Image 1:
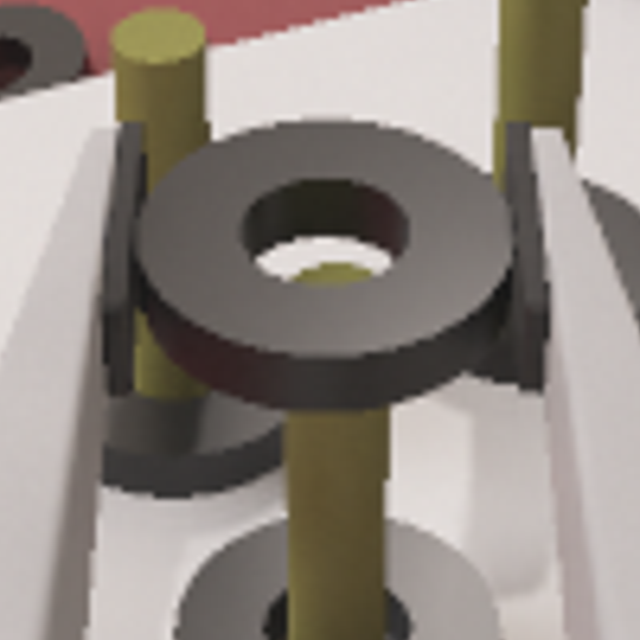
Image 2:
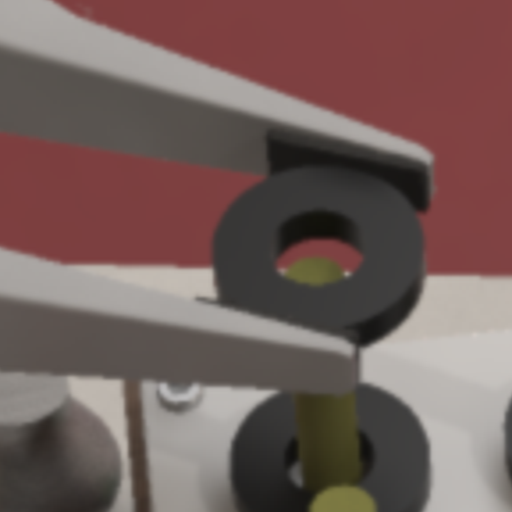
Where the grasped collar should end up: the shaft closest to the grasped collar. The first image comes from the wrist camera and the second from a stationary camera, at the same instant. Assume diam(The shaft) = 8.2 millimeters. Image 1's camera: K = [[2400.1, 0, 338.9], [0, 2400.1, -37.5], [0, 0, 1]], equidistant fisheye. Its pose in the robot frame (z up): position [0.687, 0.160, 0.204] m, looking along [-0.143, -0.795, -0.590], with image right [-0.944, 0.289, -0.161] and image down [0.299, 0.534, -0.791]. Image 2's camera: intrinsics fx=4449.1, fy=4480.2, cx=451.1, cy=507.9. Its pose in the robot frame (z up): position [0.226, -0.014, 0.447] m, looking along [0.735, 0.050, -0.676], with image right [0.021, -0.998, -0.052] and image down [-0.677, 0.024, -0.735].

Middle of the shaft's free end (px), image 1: (336,297)
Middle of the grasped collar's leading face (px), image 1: (325,290)
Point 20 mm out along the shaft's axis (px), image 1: (336,77)
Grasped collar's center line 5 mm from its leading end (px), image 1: (325,238)
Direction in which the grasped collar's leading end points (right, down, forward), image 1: [0.00, 0.84, 0.54]
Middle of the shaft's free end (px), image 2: (314,280)
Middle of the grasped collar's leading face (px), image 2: (320,275)
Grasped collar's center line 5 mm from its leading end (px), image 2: (318,250)
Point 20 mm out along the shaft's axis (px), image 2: (305,177)
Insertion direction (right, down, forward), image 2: [0.03, 0.61, 0.79]
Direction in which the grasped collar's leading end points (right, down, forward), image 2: [0.03, 0.60, 0.80]
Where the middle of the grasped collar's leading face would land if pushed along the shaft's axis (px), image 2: (320,276)
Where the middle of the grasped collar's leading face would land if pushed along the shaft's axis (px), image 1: (325,292)
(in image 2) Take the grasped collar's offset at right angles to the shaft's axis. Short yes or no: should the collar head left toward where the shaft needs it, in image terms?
Yes
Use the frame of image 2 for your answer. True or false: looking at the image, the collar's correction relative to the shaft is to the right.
False
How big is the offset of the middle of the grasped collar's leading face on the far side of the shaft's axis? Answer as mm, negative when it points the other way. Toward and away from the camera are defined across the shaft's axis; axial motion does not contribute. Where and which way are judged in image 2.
1
